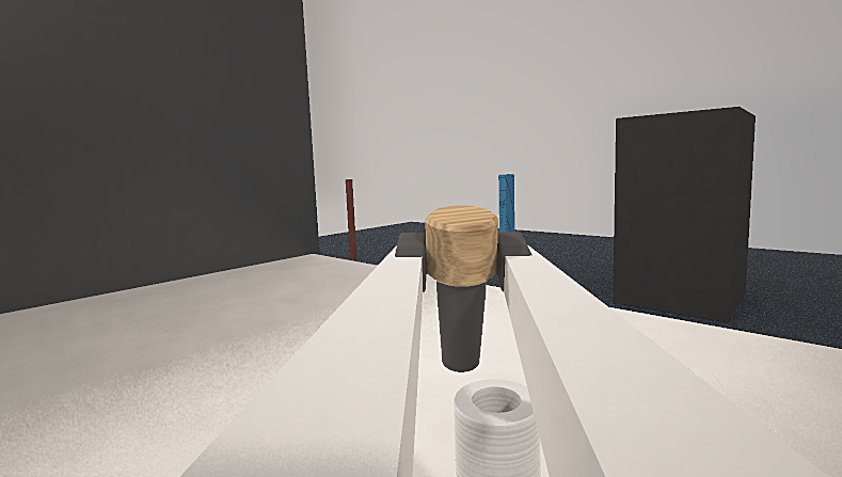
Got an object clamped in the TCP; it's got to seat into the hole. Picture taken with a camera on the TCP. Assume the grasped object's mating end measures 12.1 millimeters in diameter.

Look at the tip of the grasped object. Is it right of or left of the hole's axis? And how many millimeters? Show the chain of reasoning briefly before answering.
Lower end at [460, 360], hole at [496, 399]
Gap along the axis ≈ 10.6 mm
Pushed straight in, it lands at [461, 398]
Its miss has a component of 34.4 px left
Scale that way ≈ 3.82 px/mm
Offset = 34.4 / 3.82 = 9.0 mm
=> Left, 9.0 mm

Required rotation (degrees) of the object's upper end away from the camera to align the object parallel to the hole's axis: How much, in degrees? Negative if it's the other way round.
12

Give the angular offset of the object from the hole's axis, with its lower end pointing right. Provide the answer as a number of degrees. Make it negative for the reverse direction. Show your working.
Lower end at [460, 360]
30 mm back along its center line: [461, 254]
If it were straight, that would be at [457, 246]
The difference has a component of 4.6 px right
At about 4.08 px/mm, that's 4.6 / 4.08 = 1.1 mm
Its upper end leans asin(1.1 / 30) = 2° that way, so its lower end points left
=> -2
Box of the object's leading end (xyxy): [442, 348, 479, 372]
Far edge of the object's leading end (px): [461, 348]
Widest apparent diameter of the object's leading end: 38 px
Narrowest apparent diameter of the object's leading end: 23 px
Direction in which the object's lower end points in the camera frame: [0.01, 0.94, 0.33]
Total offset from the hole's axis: 9.0 mm
